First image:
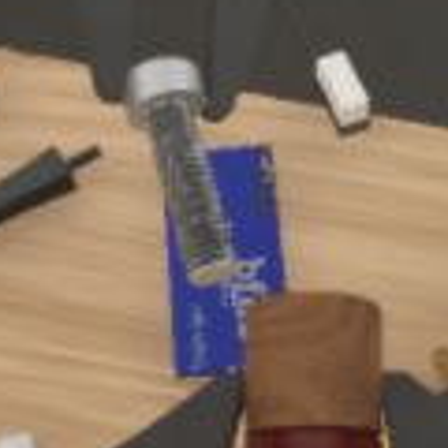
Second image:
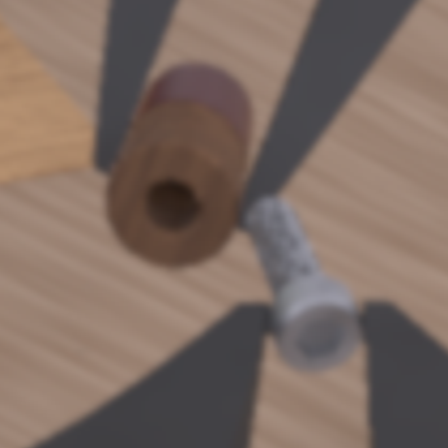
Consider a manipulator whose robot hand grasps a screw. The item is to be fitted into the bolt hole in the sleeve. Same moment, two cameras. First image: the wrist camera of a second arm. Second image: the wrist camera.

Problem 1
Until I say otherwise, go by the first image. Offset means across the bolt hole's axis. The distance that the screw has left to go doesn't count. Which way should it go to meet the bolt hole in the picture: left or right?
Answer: Right
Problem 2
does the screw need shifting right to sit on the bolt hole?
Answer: yes
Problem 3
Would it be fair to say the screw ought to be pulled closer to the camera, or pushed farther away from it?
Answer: pushed
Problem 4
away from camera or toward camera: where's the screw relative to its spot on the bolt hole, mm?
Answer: toward camera, 5.1 mm
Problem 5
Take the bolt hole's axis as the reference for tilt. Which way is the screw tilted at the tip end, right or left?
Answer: Right
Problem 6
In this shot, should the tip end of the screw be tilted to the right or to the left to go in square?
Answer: It should be tilted to the left.
